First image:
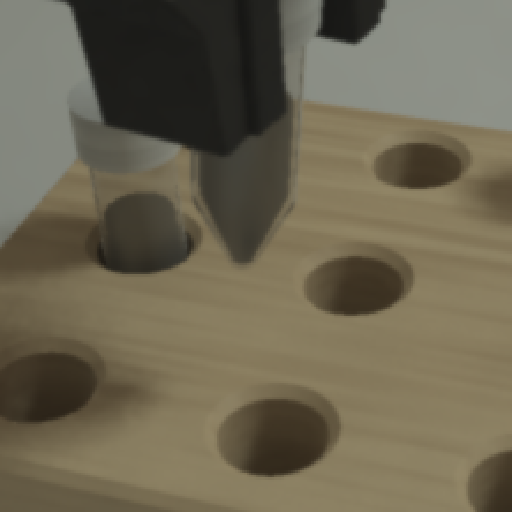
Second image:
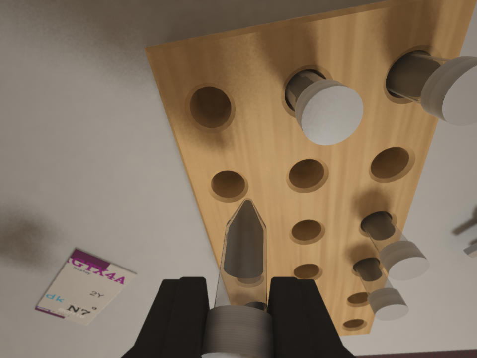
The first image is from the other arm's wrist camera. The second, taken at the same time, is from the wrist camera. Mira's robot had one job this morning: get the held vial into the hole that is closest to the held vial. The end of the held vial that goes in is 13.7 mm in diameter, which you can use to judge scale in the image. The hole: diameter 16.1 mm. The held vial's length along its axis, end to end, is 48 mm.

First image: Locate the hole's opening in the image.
(272, 428)
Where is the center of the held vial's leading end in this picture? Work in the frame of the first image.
(242, 261)
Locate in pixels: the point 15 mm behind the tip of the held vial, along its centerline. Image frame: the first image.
(244, 176)
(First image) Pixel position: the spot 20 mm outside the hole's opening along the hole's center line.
(262, 316)
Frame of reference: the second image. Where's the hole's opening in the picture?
(227, 186)
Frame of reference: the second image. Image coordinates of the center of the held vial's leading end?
(247, 201)
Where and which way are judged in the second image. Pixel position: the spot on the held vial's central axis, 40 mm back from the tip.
(239, 322)
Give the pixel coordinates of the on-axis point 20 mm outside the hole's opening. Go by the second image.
(225, 216)
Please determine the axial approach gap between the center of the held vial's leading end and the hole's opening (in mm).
21 mm
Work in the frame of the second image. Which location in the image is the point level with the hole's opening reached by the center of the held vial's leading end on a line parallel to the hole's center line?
(246, 172)
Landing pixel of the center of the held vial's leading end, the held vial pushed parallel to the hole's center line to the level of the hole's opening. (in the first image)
(253, 376)
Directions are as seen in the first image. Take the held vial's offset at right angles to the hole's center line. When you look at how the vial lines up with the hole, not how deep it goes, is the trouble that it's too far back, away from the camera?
Yes
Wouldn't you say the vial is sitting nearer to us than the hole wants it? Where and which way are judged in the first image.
No
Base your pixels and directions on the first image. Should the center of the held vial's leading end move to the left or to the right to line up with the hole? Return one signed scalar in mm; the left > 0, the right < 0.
-2
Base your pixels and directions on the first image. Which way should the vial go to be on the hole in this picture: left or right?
right
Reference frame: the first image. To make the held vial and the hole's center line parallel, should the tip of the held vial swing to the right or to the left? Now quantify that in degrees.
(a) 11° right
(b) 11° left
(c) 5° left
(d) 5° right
d
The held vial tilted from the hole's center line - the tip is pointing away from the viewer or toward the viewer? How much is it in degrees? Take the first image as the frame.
away, 9°
